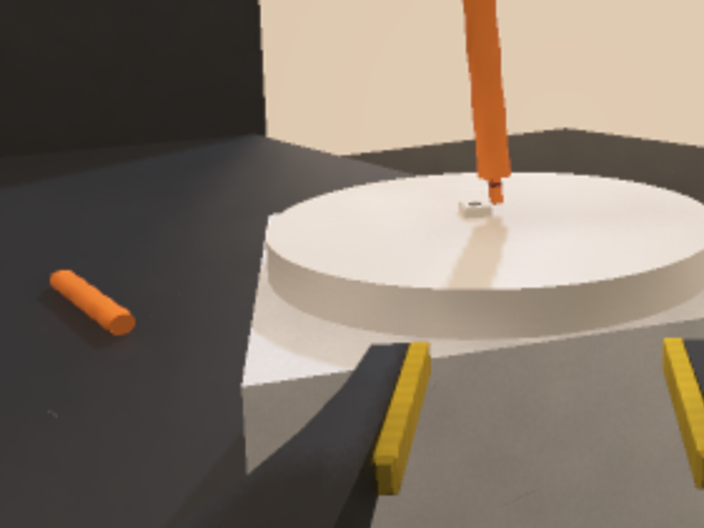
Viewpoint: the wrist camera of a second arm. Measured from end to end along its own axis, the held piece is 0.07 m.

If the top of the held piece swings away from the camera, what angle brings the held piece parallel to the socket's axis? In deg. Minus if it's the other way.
-2.9
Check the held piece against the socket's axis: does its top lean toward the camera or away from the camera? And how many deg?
Away, 2.9°
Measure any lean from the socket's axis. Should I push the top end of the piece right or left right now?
Right
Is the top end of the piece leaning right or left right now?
Left
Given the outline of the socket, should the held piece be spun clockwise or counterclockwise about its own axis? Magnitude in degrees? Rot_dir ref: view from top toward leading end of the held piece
Unclear from this view: somewhere between 30.0° clockwise and 37.0° counterclockwise. A closer look or another angle would help.
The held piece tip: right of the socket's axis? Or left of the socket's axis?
Right
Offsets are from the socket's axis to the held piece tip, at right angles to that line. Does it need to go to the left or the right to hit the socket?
left
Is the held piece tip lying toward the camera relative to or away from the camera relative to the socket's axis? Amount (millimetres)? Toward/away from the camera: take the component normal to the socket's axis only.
Hard to tell from this view: somewhere between 5.0 mm toward and 6.0 mm away. I'd look again from closer, or from another side.
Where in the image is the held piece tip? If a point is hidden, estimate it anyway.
(496, 202)
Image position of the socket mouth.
(474, 203)
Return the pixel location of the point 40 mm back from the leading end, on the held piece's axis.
(480, 22)
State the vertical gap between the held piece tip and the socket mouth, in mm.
0.3 mm
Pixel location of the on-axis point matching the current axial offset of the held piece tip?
(474, 202)
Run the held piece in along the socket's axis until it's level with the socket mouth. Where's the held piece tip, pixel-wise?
(496, 204)
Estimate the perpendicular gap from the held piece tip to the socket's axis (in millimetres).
4.9 mm
